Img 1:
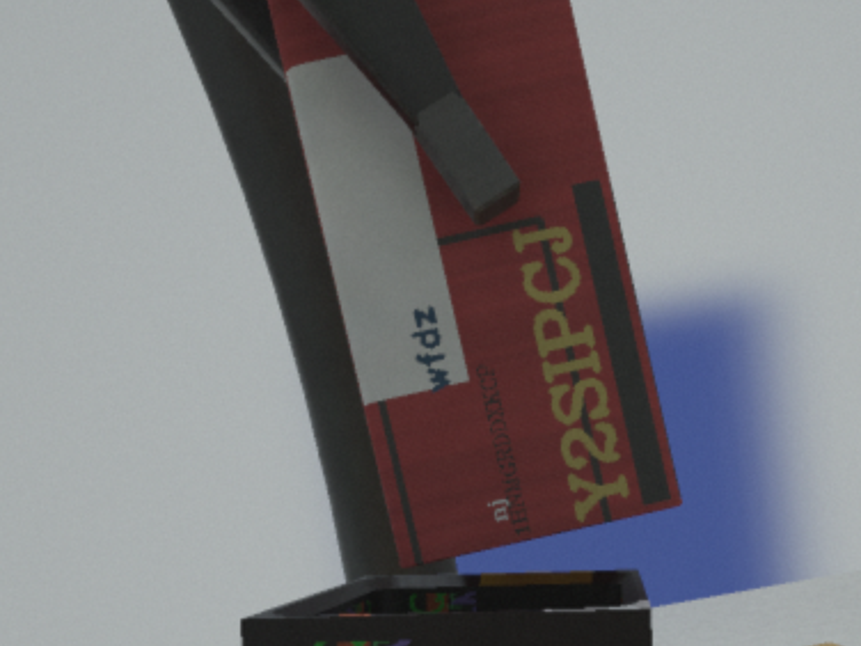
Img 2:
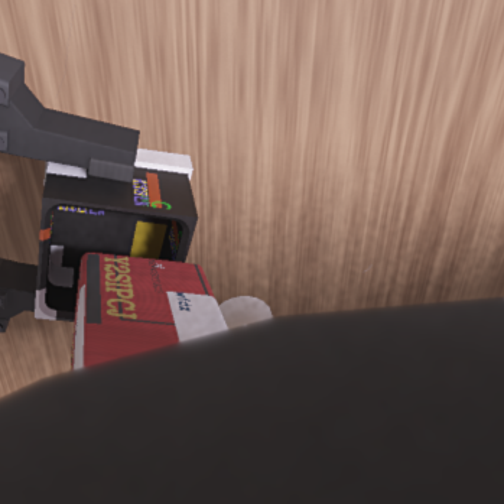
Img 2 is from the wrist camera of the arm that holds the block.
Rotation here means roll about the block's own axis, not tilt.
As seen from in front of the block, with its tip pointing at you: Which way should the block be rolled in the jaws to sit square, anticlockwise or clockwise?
Clockwise
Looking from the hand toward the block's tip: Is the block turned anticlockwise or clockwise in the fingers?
Clockwise
